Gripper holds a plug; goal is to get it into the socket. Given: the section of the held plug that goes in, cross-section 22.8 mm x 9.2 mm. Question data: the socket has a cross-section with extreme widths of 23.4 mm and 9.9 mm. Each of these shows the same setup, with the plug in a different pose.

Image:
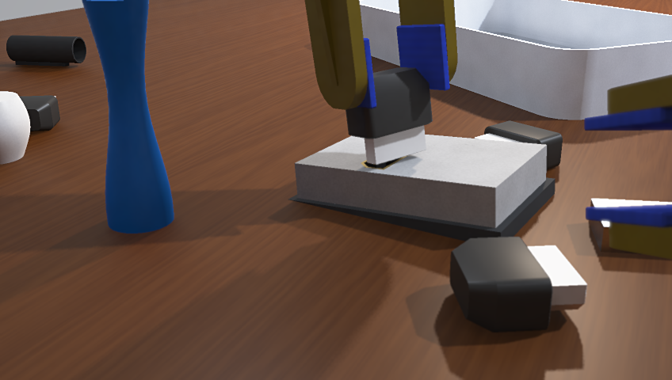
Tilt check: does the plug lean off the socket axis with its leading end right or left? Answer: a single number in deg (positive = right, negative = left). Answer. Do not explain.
3
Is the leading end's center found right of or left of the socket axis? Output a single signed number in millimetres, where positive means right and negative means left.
2.7
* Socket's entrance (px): [386, 158]
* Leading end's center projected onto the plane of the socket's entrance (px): [394, 160]

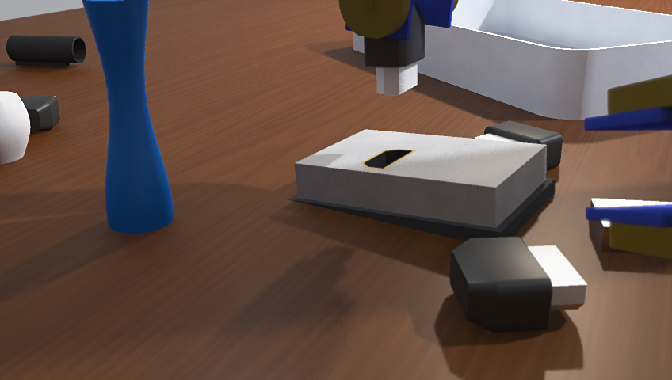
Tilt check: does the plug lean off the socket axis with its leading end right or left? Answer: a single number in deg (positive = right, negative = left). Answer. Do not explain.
-2
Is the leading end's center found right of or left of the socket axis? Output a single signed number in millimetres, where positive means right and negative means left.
4.6
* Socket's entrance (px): [386, 158]
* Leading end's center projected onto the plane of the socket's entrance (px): [399, 154]

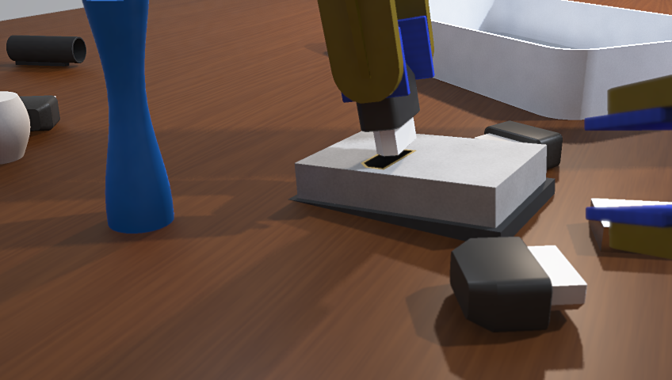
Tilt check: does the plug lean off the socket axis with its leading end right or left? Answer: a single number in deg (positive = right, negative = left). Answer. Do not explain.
6
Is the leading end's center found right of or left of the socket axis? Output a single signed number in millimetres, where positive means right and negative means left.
3.6
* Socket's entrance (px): [386, 158]
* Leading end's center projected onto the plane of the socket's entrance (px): [396, 155]
